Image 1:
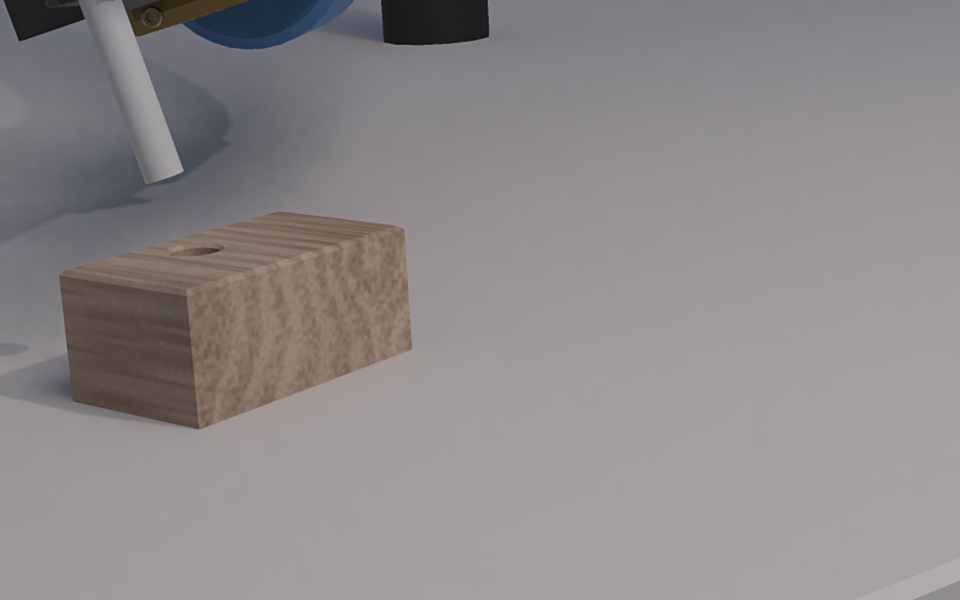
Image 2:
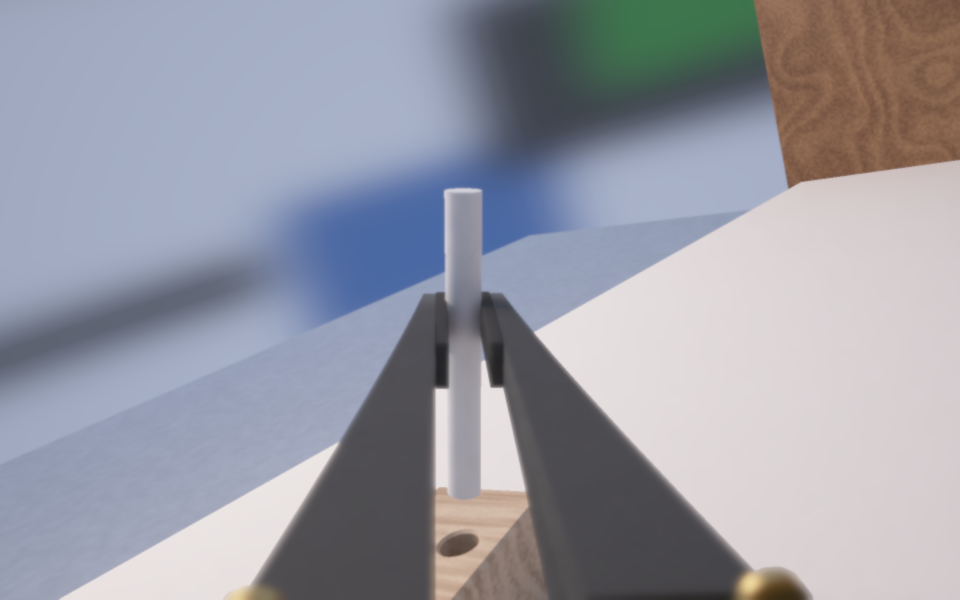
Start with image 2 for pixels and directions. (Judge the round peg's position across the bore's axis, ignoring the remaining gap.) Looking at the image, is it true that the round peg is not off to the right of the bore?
No

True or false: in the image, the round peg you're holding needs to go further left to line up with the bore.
True

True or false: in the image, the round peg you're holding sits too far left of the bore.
False

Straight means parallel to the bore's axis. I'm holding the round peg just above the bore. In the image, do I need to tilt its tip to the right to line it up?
Yes

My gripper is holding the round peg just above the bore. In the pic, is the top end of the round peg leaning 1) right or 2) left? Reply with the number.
1

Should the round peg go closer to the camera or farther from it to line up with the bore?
Farther

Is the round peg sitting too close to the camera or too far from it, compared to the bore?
Too close

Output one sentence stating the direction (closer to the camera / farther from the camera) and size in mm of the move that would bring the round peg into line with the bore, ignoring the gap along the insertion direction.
Move it 3.4 mm farther from the camera.

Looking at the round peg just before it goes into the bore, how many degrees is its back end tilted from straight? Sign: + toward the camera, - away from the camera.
+5°
